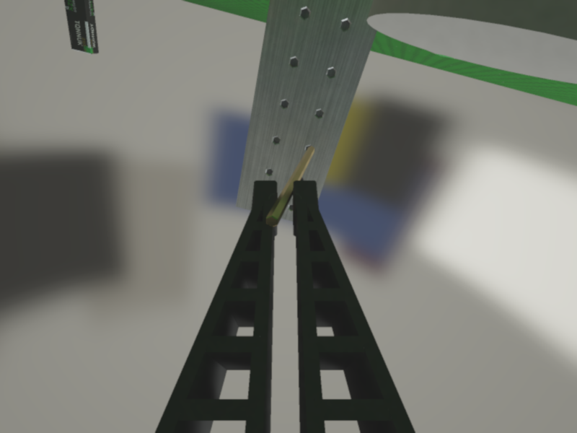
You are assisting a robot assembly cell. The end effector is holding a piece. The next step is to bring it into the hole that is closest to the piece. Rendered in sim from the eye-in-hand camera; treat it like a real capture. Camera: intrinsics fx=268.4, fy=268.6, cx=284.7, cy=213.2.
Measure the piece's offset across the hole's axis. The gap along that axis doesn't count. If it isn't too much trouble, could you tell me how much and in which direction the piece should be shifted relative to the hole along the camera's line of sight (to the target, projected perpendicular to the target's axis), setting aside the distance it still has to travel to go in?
2.2 mm away from the camera

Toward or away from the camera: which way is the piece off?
Toward the camera

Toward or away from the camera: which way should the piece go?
Away from the camera

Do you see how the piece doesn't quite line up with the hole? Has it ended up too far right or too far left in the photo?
It's ended up too far right.

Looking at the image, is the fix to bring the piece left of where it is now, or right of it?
The fix is to bring it left.

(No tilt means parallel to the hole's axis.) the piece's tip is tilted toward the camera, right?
no

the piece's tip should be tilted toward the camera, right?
yes

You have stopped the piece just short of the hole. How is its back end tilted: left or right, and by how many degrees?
Left, 7°

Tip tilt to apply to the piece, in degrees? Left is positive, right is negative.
+7°
